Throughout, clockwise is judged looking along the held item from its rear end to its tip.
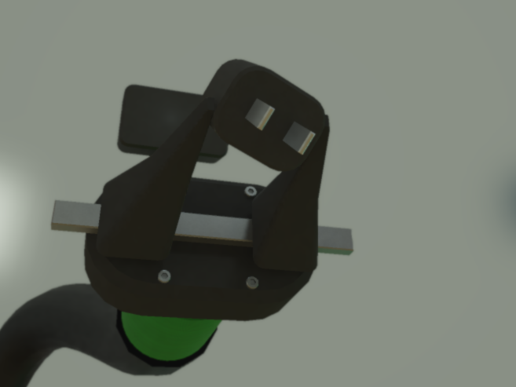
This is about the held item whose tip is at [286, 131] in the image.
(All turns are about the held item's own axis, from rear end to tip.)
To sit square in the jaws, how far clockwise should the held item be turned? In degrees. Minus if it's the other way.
+22
